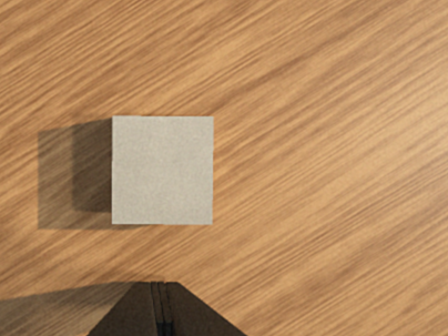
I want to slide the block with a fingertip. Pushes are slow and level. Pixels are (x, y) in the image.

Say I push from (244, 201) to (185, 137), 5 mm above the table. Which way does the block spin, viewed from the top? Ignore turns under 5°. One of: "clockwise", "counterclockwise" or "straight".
counterclockwise
